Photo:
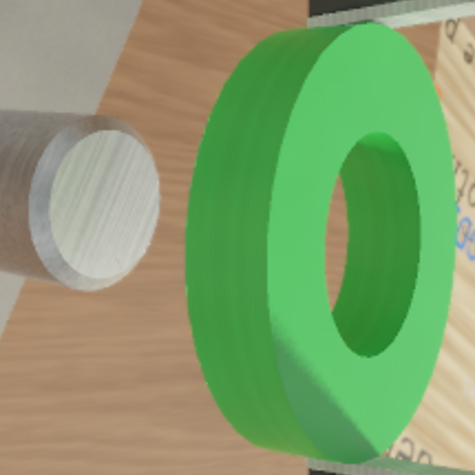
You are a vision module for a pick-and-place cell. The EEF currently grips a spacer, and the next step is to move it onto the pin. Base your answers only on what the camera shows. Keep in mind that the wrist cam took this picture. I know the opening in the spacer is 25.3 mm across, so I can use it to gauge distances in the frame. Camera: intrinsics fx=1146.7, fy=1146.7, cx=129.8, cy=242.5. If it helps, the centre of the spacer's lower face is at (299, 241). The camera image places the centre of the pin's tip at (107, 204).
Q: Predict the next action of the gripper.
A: Tilt the spacer's tail end 5° toward the bottom of the picture and 9° toward the viewer, pivoting on its leading end. Move the spacer 1.0 mm toward the top of the picture. Then guide it straight on.
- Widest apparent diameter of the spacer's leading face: 420 px
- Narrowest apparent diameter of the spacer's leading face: 203 px
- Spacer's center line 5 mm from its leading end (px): (338, 242)
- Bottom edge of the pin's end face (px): (96, 278)
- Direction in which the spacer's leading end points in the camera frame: [-0.80, -0.05, 0.60]
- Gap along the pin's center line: 34.0 mm
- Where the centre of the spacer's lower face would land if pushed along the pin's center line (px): (103, 211)
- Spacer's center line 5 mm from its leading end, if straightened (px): (334, 246)
